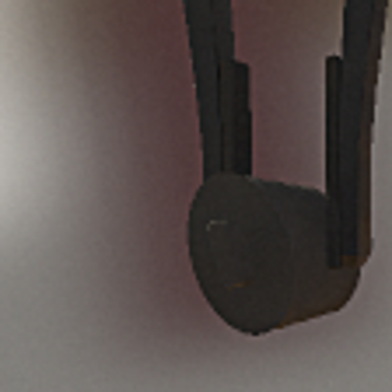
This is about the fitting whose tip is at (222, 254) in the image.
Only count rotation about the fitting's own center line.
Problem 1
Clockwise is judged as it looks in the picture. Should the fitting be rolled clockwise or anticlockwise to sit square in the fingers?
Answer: Clockwise
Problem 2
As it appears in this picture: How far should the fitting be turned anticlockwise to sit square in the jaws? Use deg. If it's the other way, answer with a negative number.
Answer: -16.6
